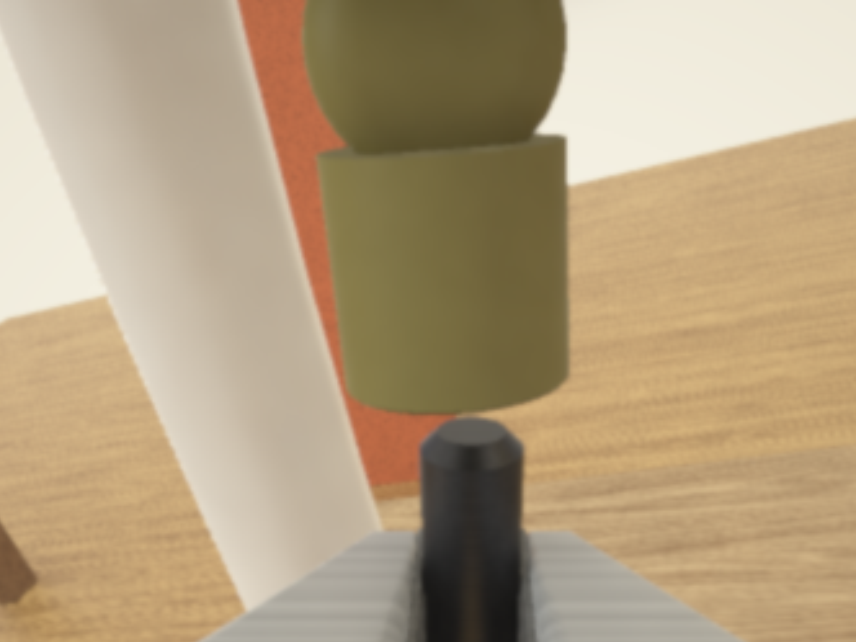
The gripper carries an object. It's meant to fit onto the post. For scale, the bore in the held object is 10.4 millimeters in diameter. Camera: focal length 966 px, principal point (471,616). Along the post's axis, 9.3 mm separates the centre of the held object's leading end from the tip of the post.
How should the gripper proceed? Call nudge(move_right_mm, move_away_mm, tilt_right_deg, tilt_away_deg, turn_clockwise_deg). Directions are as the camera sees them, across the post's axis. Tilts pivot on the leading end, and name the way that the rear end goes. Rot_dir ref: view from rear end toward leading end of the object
nudge(1.1, 12.7, 4, -4, 0)

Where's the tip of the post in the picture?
(471,430)

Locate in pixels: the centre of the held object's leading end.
(457,380)

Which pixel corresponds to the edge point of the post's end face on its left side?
(436,430)

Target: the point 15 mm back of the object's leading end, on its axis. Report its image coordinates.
(441,153)

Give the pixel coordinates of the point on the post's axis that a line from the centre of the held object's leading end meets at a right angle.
(471,326)

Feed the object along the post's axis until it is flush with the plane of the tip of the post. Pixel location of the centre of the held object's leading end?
(458,495)
